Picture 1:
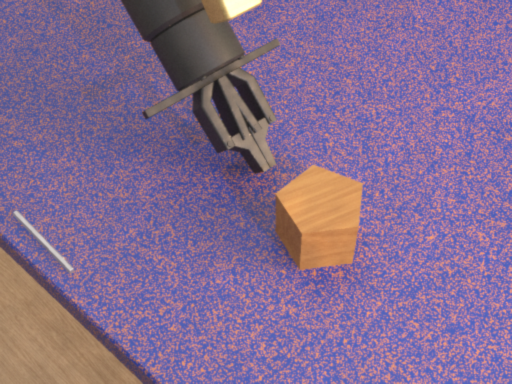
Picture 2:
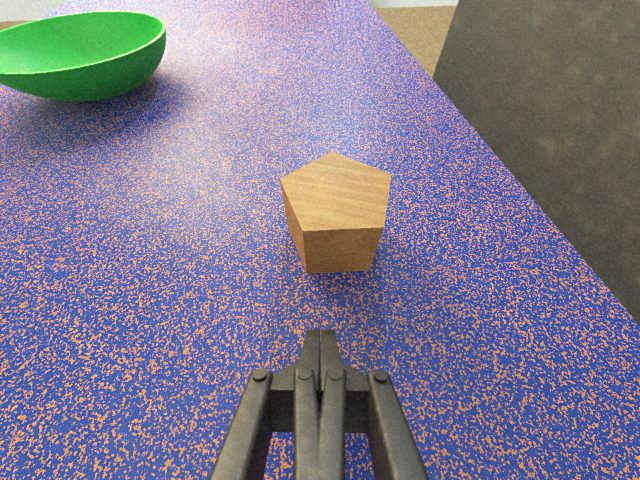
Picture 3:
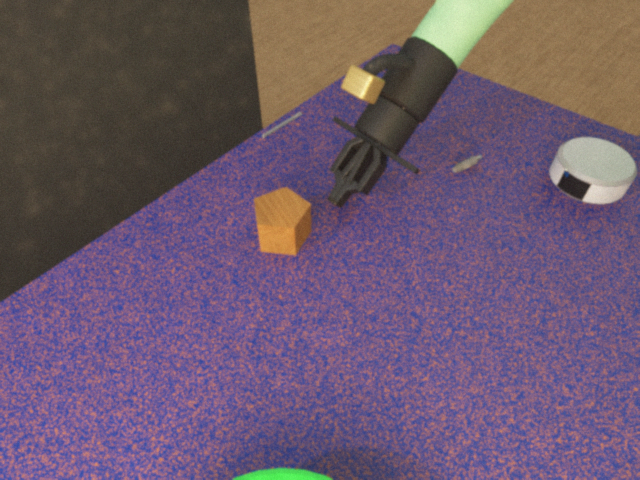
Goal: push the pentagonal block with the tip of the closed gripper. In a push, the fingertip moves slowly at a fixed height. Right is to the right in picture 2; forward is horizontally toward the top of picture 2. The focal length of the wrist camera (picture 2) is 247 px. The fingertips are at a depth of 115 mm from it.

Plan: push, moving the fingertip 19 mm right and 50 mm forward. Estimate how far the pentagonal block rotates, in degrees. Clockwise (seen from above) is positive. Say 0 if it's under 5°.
-10

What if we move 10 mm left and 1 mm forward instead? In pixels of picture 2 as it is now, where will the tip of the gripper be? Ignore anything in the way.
(298, 344)
